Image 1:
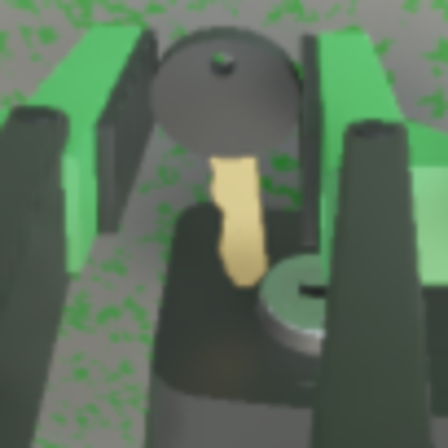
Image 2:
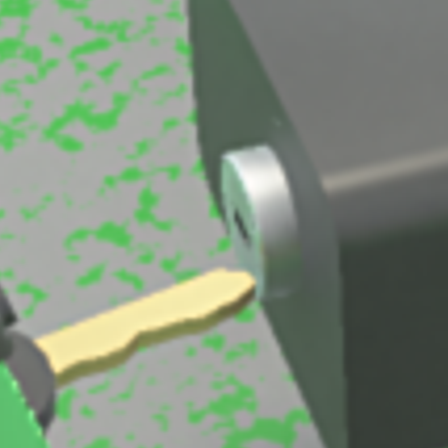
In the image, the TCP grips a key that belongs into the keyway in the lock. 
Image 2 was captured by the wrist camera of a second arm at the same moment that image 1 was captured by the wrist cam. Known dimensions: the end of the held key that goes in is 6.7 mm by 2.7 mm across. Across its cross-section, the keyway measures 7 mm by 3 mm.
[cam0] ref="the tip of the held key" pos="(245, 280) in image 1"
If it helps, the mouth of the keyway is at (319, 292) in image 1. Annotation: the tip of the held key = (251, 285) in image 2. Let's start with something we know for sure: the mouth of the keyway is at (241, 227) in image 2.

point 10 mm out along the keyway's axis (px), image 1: (328, 250)
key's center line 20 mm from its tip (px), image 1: (235, 189)
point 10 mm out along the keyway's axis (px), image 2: (166, 245)
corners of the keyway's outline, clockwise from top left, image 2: (233, 201), (249, 235), (250, 253), (234, 219)
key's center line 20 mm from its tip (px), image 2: (104, 343)
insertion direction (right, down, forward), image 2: [0.95, -0.19, 0.24]
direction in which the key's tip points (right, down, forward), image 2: [0.88, -0.28, 0.38]
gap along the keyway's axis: 2.3 mm
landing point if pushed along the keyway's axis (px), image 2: (269, 281)
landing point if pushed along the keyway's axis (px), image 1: (244, 289)
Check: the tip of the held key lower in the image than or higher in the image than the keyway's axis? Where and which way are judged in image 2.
lower
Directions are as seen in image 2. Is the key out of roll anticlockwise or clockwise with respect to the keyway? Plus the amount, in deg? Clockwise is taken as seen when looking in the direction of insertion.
Can't tell exactly from this view: somewhere between 4° clockwise and 26° anticlockwise. A closer look or another angle would help.
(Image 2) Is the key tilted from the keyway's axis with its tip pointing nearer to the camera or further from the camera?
further
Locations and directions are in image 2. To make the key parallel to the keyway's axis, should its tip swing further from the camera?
no
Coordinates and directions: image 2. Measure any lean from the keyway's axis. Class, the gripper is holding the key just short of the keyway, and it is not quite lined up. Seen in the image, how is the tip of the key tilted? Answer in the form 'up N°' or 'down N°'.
up 7°
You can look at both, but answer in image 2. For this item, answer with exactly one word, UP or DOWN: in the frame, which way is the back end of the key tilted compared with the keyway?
DOWN
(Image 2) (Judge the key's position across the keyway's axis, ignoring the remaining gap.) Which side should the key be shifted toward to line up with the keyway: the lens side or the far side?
the far side
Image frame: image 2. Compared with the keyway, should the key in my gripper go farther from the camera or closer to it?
It should go farther from the camera.
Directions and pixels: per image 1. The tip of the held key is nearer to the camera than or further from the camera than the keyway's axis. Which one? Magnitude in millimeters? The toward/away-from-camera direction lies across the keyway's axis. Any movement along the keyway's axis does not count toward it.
2.4 mm nearer
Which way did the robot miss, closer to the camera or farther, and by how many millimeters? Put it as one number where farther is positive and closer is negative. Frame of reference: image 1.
-2.4 mm
